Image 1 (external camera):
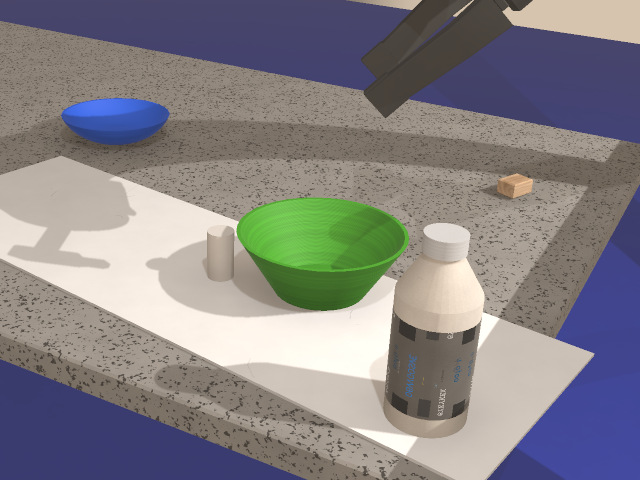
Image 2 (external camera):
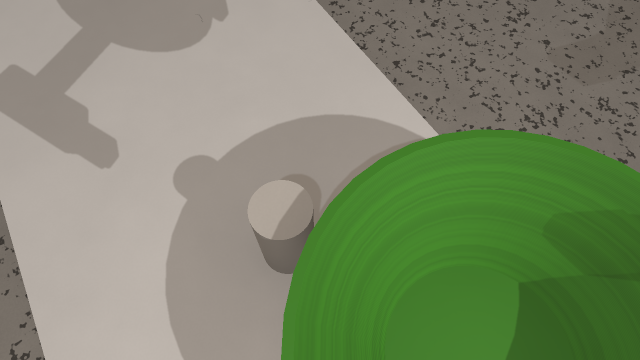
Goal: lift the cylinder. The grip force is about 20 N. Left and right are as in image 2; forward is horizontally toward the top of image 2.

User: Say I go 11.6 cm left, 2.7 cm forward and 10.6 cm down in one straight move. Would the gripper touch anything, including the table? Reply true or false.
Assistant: false
